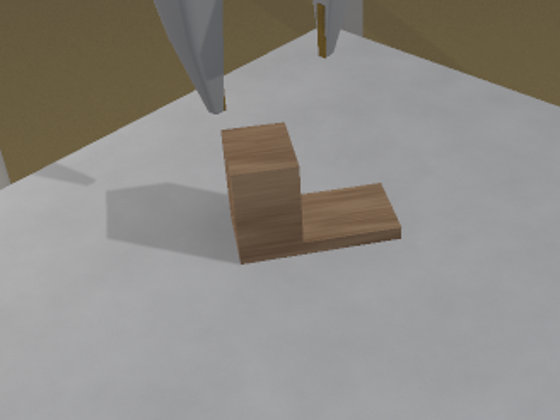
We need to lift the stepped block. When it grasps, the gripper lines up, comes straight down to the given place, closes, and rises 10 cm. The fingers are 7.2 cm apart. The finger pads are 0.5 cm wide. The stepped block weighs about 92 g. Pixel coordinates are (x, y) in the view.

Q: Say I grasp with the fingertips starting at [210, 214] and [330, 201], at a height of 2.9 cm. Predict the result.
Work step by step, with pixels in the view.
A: Way in: clear.
The fingers overlap it by 3.6 cm from their tips.
Width at the pads: 3.8 cm
Once gripped, the pads press on it about 5° from head-on.
Weight: about 92 g
Center of mass: [278, 197], 1.5 cm horizontally from the middle of where it's gripped
The pads can hold that.
Answer: It's held firmly, and lifts cleanly.
